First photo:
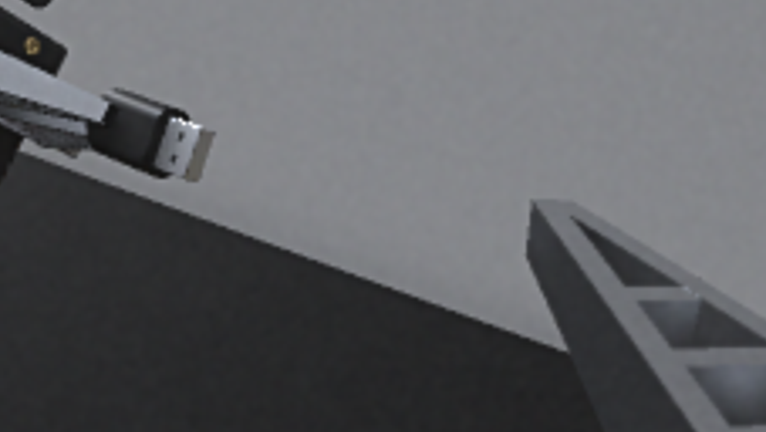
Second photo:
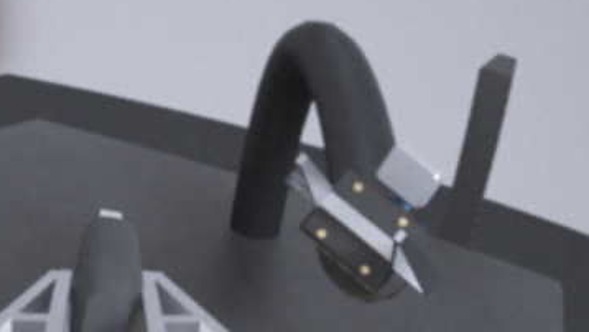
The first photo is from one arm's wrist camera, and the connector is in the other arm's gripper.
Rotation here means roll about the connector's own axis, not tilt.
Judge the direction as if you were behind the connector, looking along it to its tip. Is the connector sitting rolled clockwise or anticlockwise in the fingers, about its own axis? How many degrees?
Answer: 11 deg clockwise

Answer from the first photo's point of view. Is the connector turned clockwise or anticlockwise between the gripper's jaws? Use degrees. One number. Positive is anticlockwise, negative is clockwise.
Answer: 11

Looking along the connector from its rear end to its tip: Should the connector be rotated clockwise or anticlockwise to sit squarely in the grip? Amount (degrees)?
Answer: 11 deg anticlockwise

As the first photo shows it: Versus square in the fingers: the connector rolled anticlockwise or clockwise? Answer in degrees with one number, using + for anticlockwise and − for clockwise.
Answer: 11
